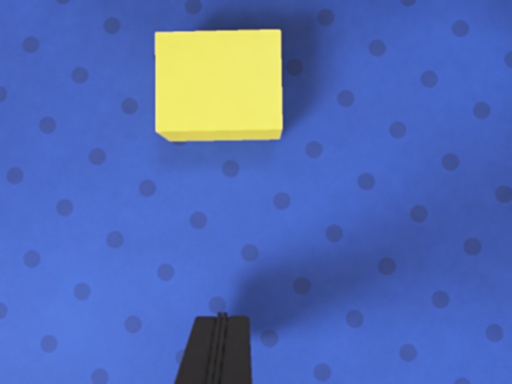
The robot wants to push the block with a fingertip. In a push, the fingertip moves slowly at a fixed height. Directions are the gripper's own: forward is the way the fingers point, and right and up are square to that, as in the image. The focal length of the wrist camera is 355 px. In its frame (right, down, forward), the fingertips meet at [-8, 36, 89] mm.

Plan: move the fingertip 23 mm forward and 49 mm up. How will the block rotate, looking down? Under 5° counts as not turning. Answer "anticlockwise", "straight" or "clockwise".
straight

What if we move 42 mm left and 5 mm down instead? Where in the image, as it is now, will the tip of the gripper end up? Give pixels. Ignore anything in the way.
[63, 348]
